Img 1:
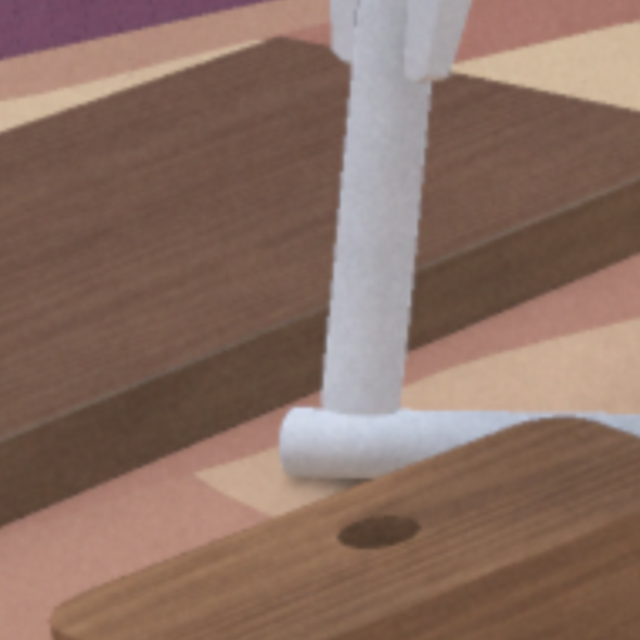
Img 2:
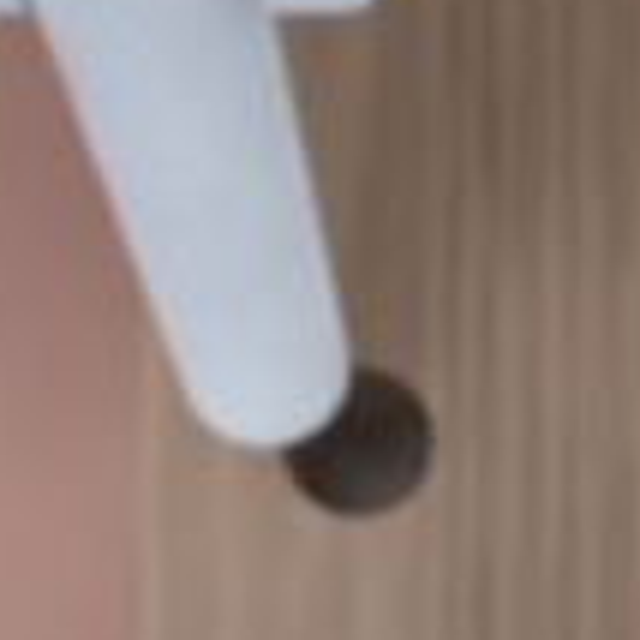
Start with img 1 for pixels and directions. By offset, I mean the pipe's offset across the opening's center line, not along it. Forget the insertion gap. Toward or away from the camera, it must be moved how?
Toward the camera
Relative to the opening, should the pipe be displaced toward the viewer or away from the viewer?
Toward the viewer
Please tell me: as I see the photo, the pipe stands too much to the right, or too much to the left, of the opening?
Too much to the left
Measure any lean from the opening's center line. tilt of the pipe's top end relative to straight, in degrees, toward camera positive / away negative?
-5°
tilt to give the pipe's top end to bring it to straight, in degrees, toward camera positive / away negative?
+5°
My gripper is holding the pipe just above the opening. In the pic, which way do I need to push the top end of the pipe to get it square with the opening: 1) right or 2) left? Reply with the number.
2
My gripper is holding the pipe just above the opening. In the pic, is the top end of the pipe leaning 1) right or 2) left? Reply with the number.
1
